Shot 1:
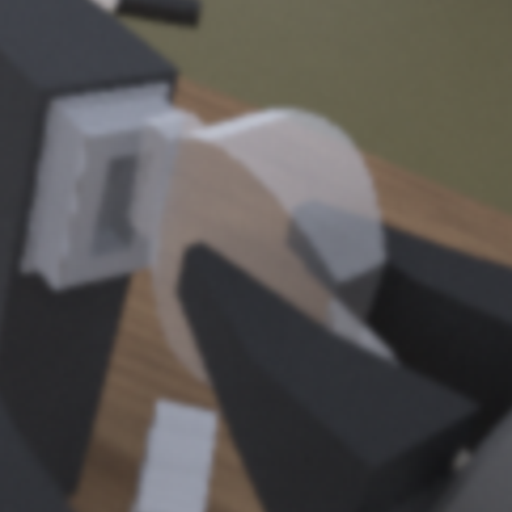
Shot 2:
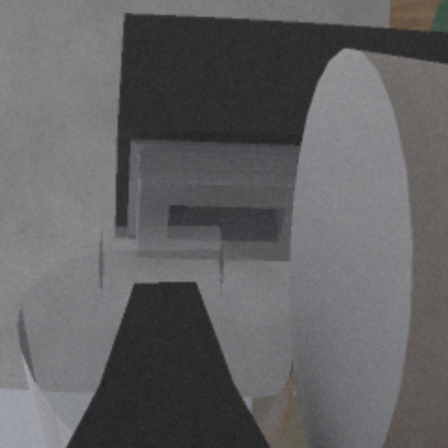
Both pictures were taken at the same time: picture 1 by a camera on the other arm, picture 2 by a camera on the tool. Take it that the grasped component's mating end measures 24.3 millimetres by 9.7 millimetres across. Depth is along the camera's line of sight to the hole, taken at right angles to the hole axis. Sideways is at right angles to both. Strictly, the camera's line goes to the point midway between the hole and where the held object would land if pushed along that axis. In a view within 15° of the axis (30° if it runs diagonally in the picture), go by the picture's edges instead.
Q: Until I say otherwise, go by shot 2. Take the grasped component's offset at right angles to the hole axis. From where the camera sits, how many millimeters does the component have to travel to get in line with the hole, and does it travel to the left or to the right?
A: 14 mm, to the right

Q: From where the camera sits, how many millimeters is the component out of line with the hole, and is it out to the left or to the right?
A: 14 mm, to the left

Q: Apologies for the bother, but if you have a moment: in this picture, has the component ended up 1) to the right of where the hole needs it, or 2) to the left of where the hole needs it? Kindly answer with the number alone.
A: 2

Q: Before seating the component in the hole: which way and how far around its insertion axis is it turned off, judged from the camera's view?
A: counterclockwise 3.8°

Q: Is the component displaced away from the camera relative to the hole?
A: No

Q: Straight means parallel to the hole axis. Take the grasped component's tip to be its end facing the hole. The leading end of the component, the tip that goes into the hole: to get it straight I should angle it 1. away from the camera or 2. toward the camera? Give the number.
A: 2

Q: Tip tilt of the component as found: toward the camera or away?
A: As found, the tip is tilted 4.9° away from the camera.
